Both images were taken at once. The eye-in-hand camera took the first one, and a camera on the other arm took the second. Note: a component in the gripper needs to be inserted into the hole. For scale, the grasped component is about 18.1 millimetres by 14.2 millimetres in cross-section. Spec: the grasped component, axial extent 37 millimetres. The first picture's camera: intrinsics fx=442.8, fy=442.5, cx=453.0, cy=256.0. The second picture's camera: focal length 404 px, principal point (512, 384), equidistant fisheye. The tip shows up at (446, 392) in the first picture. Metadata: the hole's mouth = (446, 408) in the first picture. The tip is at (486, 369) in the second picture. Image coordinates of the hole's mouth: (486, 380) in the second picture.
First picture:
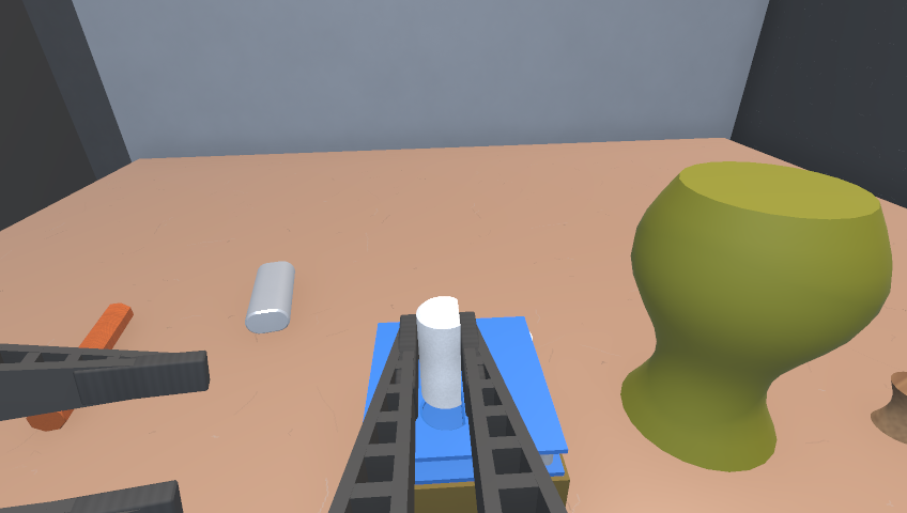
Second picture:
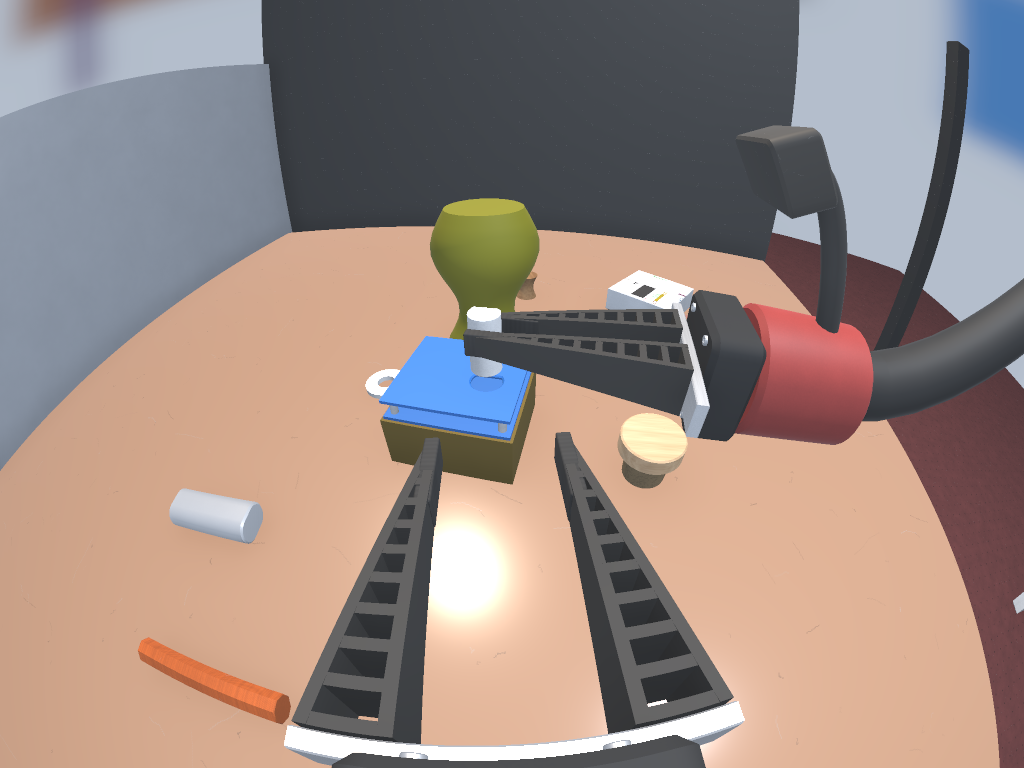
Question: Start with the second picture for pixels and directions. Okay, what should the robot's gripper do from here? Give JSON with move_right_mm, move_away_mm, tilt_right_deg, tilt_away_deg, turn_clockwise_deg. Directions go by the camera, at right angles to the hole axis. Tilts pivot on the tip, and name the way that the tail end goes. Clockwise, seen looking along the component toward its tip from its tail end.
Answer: {"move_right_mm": -0.3, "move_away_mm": 0.3, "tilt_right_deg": 0, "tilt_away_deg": 0, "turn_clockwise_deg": 0}
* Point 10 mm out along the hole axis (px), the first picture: (446, 388)
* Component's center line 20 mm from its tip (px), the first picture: (444, 350)
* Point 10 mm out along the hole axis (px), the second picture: (485, 366)
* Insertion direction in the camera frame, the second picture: [0.00, 0.79, 0.61]
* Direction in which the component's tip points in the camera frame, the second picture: [0.00, 0.79, 0.61]
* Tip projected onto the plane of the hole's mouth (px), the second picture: (487, 381)
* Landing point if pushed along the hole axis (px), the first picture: (446, 408)
